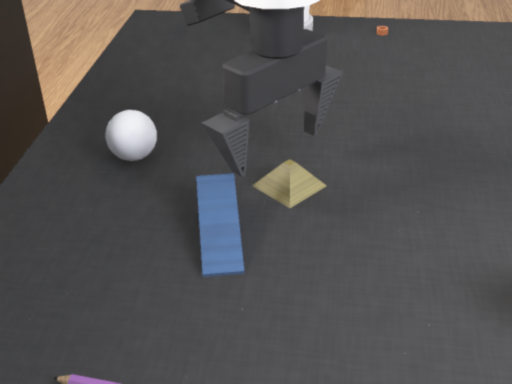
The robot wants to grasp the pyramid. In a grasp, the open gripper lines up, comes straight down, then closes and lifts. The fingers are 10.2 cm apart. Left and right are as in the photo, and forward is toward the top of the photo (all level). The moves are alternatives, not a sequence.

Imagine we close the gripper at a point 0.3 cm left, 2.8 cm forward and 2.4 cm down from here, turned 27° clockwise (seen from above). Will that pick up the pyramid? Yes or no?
No

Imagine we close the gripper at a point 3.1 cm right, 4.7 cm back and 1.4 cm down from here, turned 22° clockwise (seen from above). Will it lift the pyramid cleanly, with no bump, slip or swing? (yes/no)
no
